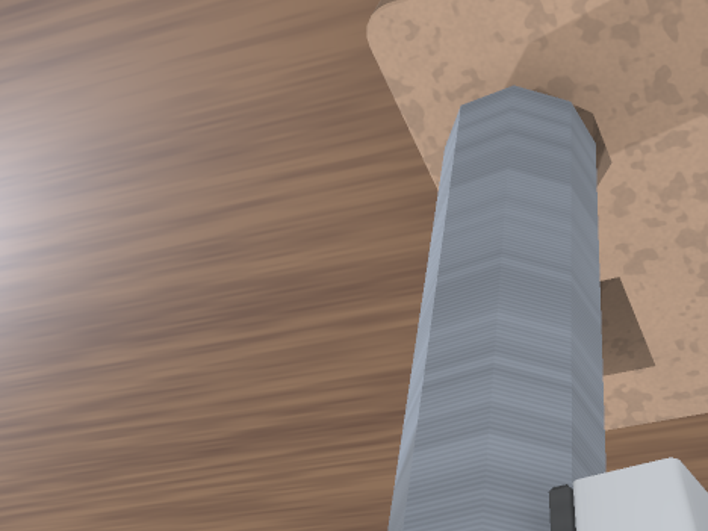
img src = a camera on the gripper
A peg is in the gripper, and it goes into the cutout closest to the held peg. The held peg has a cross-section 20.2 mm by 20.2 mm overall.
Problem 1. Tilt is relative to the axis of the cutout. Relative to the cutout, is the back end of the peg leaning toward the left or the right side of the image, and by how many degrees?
Toward the right side, 5 degrees
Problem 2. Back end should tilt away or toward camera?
toward
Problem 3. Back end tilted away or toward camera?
away
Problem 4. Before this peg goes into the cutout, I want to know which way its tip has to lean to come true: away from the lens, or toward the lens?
Away from the lens
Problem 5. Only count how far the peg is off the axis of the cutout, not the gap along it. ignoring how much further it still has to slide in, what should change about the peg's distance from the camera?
make it farther
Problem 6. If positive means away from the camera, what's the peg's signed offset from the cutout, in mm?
-4.1 mm
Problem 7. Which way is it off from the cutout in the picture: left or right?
Left
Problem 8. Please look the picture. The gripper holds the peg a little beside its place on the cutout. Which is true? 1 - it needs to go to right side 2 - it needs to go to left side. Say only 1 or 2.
1
